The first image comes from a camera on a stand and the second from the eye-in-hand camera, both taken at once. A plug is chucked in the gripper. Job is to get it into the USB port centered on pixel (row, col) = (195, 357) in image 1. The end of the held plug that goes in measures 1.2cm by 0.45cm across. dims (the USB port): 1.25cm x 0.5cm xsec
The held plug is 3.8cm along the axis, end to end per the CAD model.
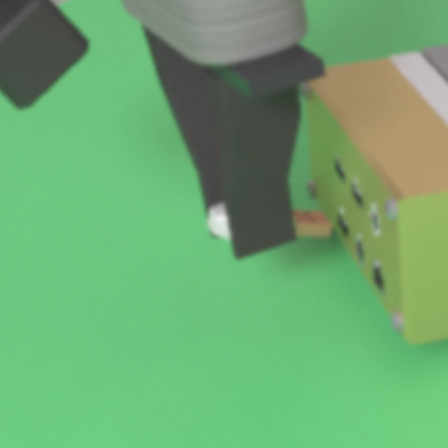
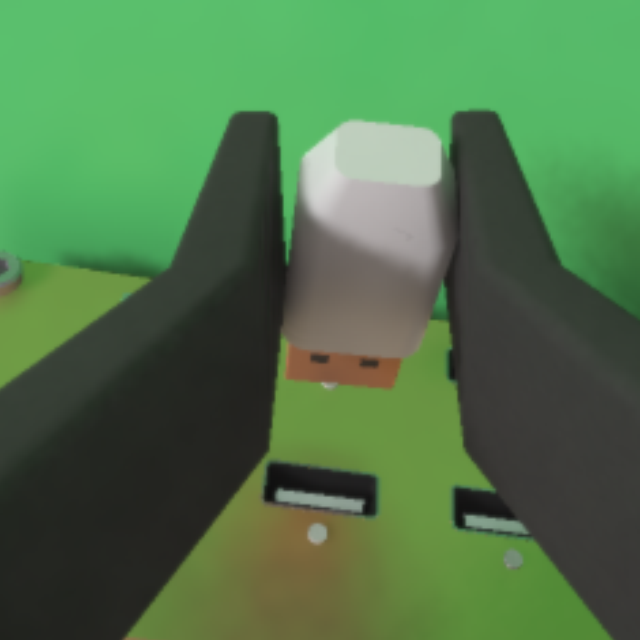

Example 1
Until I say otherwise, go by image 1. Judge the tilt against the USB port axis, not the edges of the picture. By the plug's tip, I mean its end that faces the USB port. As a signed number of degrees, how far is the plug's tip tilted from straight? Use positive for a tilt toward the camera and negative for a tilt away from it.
-6°
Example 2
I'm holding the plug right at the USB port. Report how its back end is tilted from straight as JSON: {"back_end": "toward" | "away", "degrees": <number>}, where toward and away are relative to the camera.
{"back_end": "toward", "degrees": 6}
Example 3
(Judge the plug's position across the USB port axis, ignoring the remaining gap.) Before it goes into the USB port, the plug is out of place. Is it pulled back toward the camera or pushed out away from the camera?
Pushed out
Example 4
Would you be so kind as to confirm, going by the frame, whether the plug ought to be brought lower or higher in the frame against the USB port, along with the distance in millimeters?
Higher, 7.3 mm
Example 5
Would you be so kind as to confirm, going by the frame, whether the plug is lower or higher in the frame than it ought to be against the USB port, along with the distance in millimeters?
Lower, 7.3 mm
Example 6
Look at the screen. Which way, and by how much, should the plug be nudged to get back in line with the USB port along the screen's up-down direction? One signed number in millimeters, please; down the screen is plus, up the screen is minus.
-7.3 mm
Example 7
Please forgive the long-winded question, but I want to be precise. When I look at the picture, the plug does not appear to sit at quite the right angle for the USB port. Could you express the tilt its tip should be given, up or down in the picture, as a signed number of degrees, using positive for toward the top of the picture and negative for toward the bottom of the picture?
+10°
